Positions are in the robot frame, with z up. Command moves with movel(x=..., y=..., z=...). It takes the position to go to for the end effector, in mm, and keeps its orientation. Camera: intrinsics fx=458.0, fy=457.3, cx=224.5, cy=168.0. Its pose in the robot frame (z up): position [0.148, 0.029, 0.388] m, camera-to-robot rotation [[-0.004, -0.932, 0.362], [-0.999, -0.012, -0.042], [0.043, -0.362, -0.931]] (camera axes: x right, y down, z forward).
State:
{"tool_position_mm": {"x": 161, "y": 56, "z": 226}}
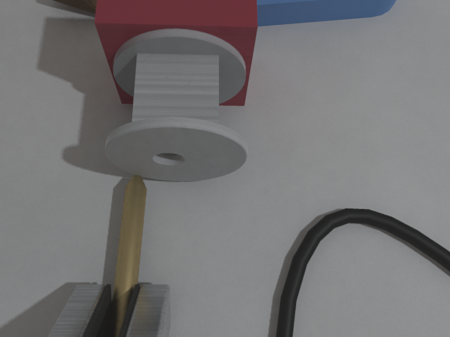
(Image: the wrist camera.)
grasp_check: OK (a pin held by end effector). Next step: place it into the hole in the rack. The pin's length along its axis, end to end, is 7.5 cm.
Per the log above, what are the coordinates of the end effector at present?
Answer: {"x": 161, "y": 56, "z": 226}
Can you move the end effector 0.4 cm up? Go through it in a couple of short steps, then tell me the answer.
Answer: Now at {"x": 161, "y": 56, "z": 226}
Move by {"x": 0, "y": 0, "z": 4}
x: 161 + 0 = 161
y: 56 + 0 = 56
z: 226 + 4 = 230
So: movel(x=161, y=56, z=230)
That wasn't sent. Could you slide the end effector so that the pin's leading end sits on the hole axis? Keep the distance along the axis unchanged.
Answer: movel(x=161, y=43, z=242)
